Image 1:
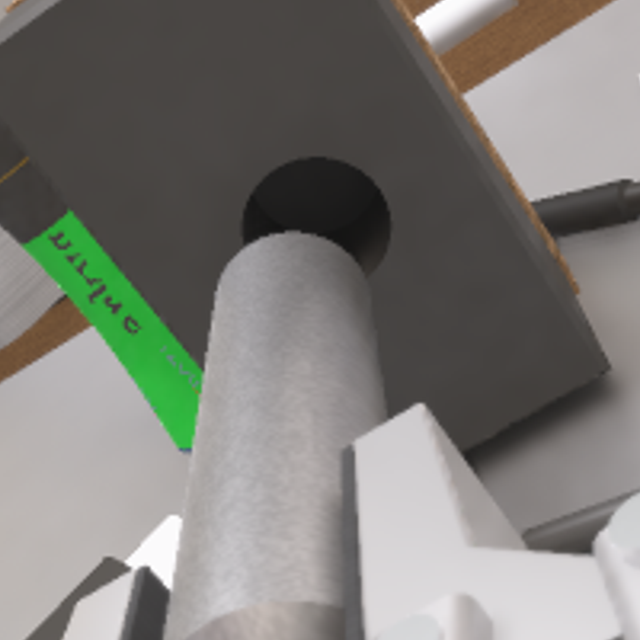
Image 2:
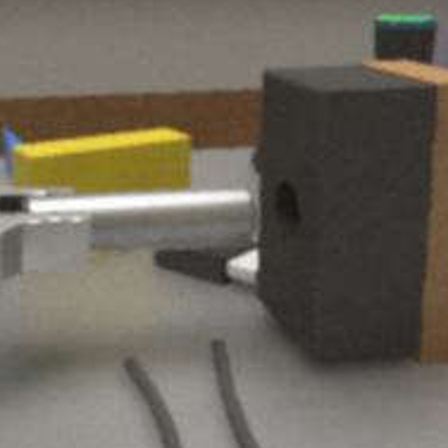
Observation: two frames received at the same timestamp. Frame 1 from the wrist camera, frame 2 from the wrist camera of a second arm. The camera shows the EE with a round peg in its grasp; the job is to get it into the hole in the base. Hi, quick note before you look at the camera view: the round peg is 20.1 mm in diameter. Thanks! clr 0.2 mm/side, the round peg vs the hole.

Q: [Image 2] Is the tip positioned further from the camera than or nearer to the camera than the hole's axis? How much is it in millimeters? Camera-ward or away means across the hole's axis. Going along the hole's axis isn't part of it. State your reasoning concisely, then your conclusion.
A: Image 2: tip at [247, 215], hole at [287, 210]
Image 1: tip at [293, 299], hole at [316, 229]
Let g be the gap along the axis, d the offset away from image 2's camera, and s the offset downward in image 2
s ≈ 0.7 mm
In image 2 it looks 13.1 mm out along the axis: 0.93 g + 0.38 d = 13.1
In image 1 it looks -3.4 mm across the axis (right is positive): -0.64 d + 0.77 s = -3.4
Solving: g = 11.6 mm, d = 6.2 mm
Final answer: 6.2 mm further
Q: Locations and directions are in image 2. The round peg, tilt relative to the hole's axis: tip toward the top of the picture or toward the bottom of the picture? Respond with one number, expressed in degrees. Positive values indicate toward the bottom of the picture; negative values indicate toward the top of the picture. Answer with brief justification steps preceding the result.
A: Tip at [247, 215]
50 mm back along its center line: [104, 222]
If it were straight, that would be at [104, 224]
The difference has a component of 1.7 px toward the top of the picture
At about 2.98 px/mm, that's 1.7 / 2.98 = 0.6 mm
Its rear end leans asin(0.6 / 50) = 1° that way, so its tip points toward the bottom of the picture
Final answer: 1
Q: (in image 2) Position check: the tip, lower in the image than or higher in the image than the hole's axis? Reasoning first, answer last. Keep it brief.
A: Tip at [247, 215], hole at [287, 210]
Gap along the axis ≈ 11.6 mm
Pushed straight in, it lands at [280, 213]
Its miss has a component of 2.0 px toward the bottom of the picture
Scale that way ≈ 2.94 px/mm
Offset = 2.0 / 2.94 = 0.7 mm
Final answer: Lower
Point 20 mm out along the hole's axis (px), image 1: [319, 288]
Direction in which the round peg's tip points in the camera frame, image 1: [-0.02, -0.43, 0.90]
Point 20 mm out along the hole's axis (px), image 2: [229, 214]
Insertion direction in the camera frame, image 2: [0.99, -0.05, 0.11]
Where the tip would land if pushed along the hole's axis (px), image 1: [293, 264]
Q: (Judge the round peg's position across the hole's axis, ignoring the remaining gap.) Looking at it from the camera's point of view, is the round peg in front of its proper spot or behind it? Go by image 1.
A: behind
